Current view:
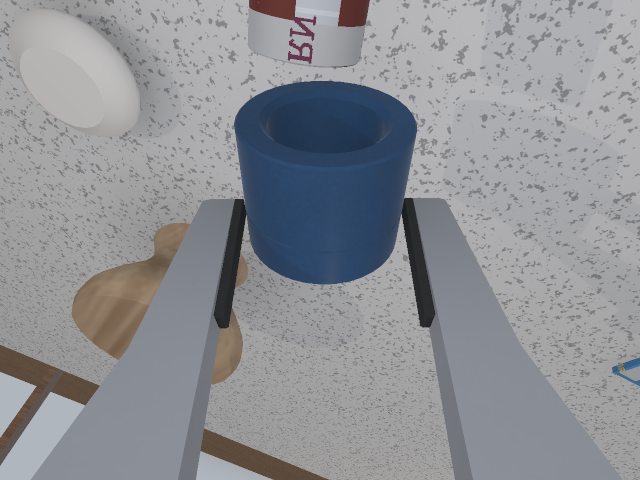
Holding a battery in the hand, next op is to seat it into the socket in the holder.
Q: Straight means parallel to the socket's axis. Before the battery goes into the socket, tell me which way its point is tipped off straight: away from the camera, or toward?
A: Toward

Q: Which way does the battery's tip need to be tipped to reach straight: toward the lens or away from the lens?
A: Away from the lens, by 9°.

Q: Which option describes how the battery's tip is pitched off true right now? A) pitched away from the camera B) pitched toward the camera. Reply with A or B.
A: B

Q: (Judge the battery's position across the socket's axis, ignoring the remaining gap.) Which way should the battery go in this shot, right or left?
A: It should go right.

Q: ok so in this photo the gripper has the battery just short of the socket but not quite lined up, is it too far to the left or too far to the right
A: too far to the left

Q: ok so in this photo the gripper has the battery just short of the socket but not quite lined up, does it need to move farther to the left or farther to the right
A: farther to the right

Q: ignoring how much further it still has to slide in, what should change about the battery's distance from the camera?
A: make it closer

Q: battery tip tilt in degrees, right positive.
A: -7
